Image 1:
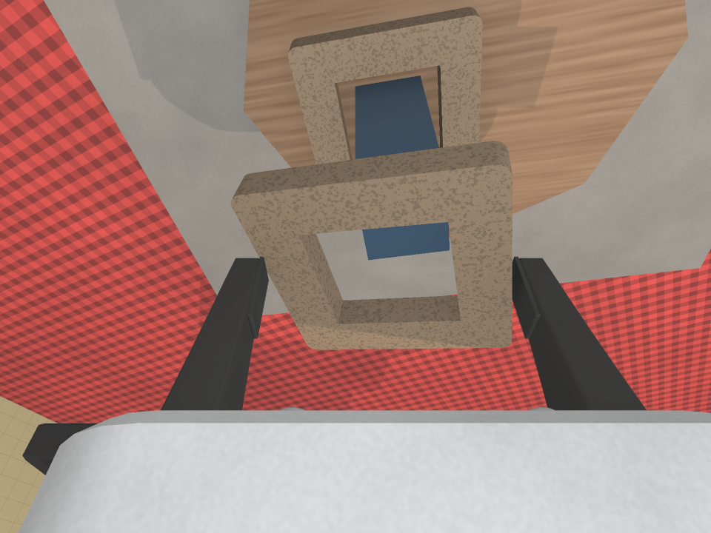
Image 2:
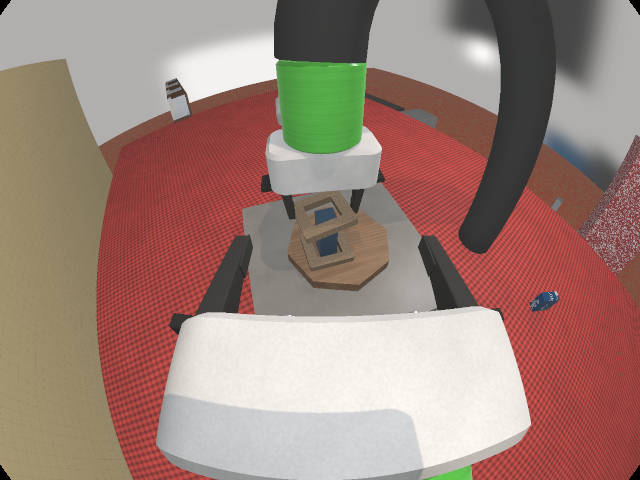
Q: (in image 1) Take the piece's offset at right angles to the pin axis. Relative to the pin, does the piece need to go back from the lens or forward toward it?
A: Forward toward the lens, 5.6 mm.
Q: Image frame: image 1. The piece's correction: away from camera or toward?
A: Toward the camera.
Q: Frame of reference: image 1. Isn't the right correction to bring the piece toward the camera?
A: Yes
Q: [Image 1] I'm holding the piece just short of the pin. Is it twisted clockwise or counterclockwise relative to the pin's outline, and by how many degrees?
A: Counterclockwise, 4 degrees.
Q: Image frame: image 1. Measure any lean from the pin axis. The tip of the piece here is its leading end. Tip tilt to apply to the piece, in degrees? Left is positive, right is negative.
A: +9°
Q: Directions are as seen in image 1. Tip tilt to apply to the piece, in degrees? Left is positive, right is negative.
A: +9°
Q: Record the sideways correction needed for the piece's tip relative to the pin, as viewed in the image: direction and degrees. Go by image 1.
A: Left, 9°
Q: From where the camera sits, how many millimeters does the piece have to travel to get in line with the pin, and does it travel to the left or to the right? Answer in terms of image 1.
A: 5.1 mm, to the right
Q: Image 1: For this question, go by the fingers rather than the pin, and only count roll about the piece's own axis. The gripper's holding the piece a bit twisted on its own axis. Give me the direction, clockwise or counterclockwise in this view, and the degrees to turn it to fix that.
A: Clockwise, 14°
